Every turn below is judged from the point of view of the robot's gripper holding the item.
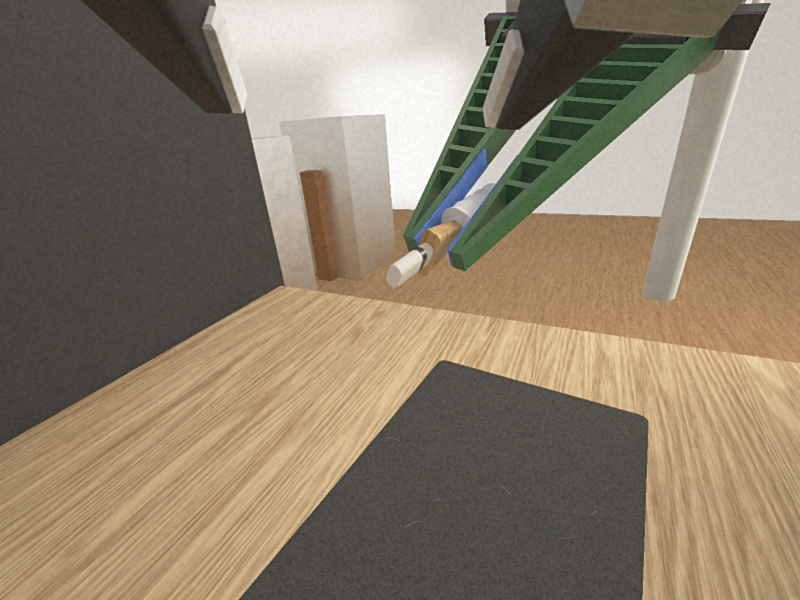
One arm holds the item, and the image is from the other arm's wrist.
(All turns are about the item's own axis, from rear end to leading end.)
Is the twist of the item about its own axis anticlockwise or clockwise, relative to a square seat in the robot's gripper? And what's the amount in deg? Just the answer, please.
19° anticlockwise
